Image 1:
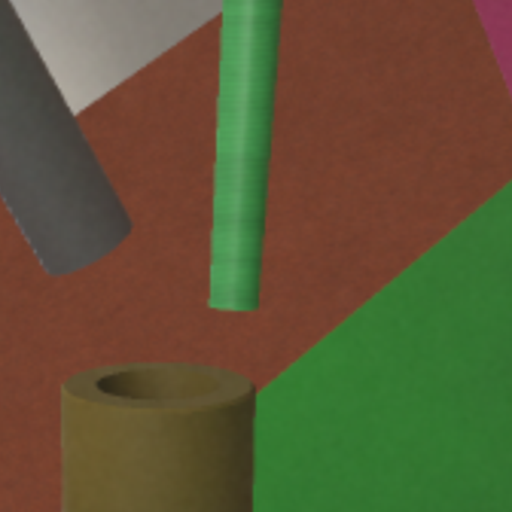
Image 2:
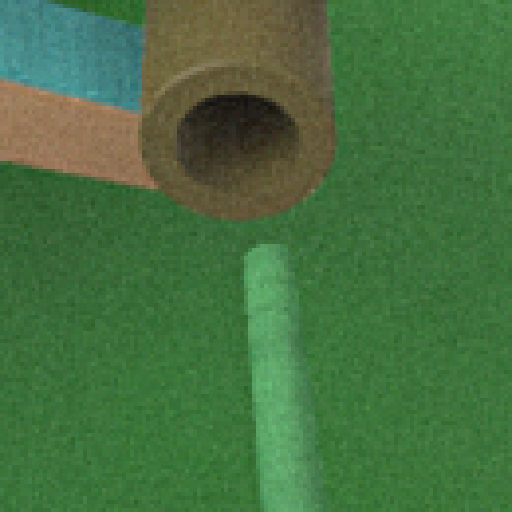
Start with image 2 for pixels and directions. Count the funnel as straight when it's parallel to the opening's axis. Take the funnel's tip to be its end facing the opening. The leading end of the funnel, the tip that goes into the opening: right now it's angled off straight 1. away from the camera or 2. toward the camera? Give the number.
2

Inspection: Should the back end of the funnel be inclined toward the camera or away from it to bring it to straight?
The back end should be inclined 4.4° toward the camera.

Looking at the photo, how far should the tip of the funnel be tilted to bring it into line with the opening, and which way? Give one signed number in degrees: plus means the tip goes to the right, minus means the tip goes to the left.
3.2°

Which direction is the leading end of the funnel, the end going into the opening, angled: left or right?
left

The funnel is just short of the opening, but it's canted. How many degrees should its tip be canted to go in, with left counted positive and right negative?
-3.2°

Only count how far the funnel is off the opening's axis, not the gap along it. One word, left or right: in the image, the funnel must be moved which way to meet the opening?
left

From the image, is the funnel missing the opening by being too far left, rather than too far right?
No

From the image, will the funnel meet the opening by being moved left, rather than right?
Yes

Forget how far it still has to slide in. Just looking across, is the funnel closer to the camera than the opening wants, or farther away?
farther away

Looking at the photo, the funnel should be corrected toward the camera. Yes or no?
Yes

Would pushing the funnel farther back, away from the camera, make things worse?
Yes
